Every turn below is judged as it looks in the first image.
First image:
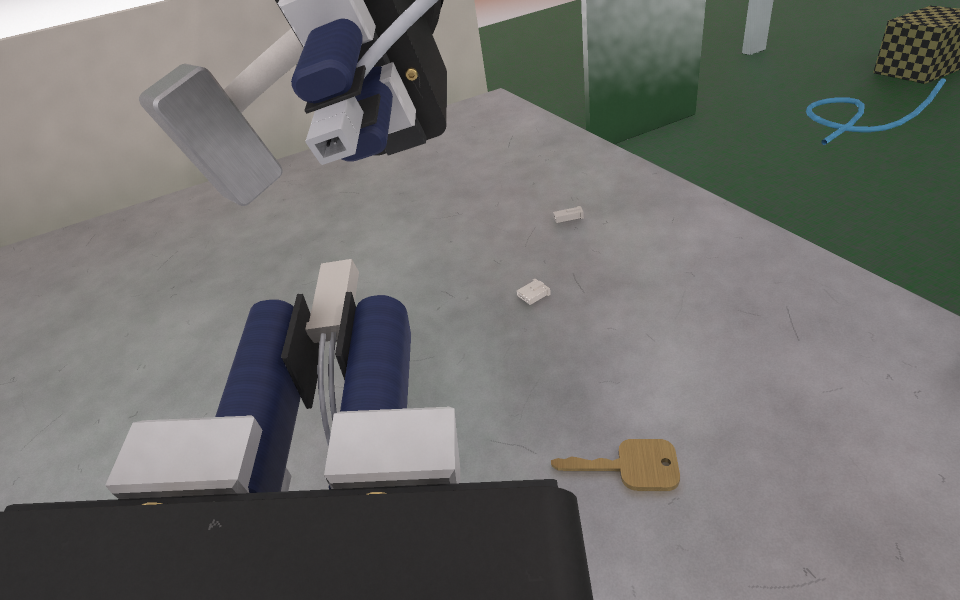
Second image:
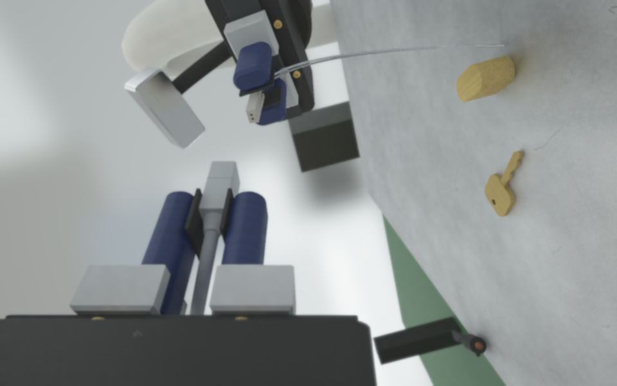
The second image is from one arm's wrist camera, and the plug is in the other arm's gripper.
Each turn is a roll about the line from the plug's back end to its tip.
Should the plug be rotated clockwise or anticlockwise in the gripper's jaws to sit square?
Clockwise
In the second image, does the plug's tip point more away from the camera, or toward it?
Toward
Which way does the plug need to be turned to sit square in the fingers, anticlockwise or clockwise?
Clockwise
